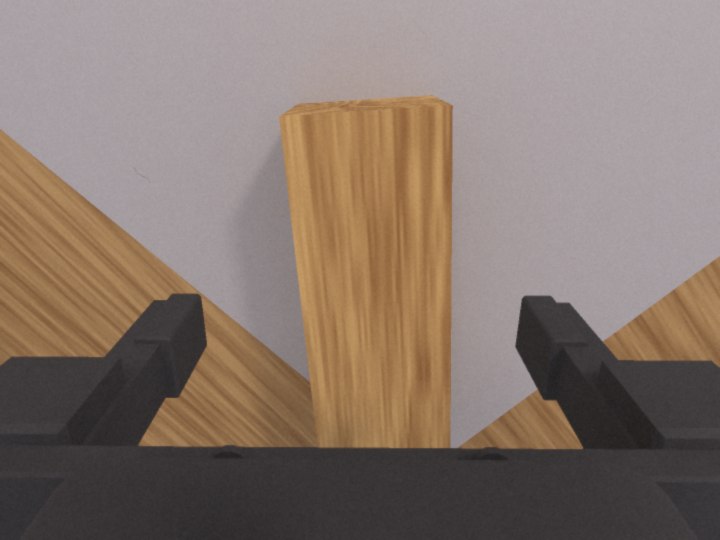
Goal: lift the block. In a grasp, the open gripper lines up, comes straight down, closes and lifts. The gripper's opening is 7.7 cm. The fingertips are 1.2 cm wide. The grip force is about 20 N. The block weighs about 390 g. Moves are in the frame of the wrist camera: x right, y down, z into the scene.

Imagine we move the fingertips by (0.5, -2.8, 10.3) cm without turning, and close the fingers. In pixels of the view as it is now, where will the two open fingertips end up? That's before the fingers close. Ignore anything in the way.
(286, 235) and (458, 236)

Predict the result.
It's held firmly, and lifts cleanly.

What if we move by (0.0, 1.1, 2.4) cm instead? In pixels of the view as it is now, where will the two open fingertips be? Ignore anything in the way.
(229, 351) and (492, 352)

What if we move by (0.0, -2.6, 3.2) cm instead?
(236, 225) and (485, 226)
